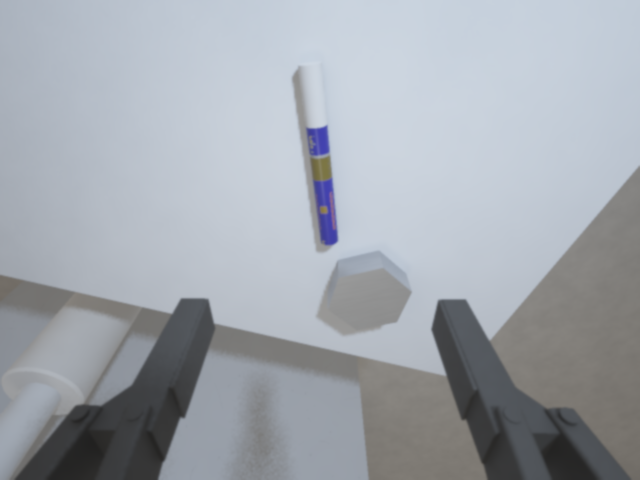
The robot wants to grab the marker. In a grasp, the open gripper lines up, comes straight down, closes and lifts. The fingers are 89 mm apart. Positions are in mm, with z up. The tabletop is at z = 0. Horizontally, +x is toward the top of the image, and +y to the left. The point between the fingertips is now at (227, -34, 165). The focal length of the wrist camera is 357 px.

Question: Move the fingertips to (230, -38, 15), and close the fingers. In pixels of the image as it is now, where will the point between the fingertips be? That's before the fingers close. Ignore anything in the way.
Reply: (329, 166)

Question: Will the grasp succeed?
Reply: No
